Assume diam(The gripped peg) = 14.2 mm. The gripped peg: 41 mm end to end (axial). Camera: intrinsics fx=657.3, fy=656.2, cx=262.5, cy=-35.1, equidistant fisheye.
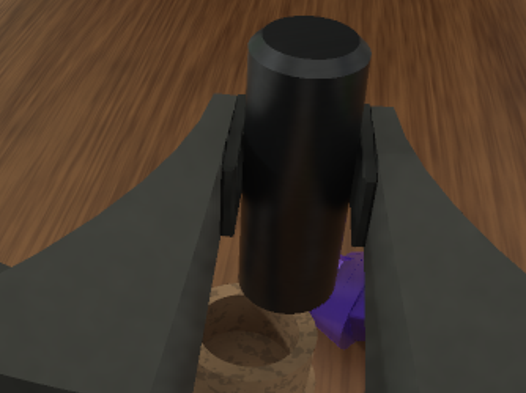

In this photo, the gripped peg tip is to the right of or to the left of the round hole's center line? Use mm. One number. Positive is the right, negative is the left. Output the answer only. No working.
4.5
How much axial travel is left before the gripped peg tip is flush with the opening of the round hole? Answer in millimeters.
8.2 mm
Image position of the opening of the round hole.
[248, 328]
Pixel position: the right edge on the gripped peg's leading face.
[324, 288]
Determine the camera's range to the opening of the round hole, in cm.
10.4 cm
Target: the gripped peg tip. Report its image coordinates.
[286, 284]
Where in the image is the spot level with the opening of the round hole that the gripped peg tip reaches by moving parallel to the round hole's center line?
[279, 320]
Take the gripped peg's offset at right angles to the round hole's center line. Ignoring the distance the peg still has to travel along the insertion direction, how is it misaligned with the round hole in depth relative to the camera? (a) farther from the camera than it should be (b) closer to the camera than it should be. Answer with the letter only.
a
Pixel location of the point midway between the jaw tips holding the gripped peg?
[301, 132]
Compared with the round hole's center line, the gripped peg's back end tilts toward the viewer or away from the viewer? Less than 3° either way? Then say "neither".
Toward
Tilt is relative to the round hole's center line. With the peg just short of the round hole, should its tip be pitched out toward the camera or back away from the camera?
Out toward the camera
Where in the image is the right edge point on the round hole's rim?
[299, 335]
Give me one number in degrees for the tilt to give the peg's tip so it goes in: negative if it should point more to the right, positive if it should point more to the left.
+2.3°
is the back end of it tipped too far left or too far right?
left
